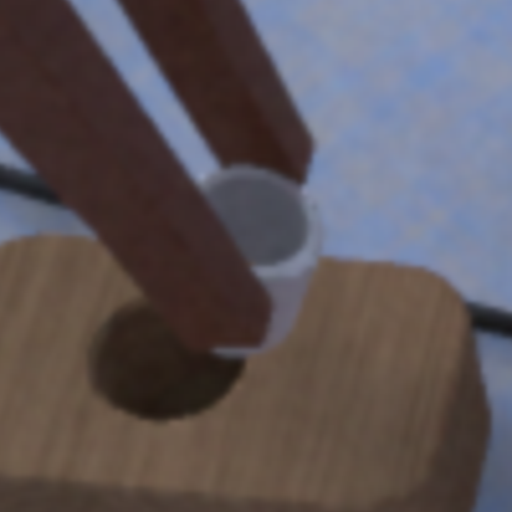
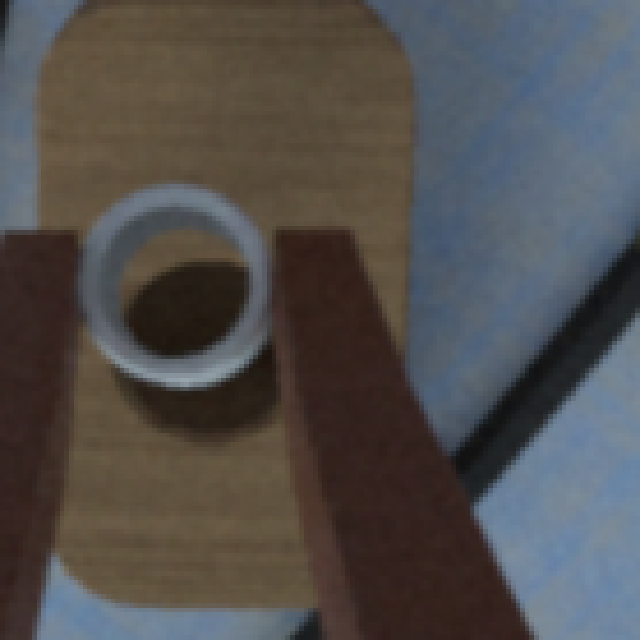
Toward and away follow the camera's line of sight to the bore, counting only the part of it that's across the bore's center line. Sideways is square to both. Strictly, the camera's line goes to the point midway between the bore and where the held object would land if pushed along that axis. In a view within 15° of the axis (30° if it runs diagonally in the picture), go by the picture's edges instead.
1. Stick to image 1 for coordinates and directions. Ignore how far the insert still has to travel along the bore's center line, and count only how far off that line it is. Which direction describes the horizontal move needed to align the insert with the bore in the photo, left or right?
Left

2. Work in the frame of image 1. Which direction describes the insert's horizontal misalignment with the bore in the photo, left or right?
Right

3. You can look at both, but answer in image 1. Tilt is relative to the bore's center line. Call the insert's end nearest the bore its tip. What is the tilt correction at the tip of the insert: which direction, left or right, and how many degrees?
Right, 21°

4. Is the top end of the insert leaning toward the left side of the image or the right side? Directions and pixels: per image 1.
Right side

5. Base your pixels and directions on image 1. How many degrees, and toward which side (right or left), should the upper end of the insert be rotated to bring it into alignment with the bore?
21° to the left
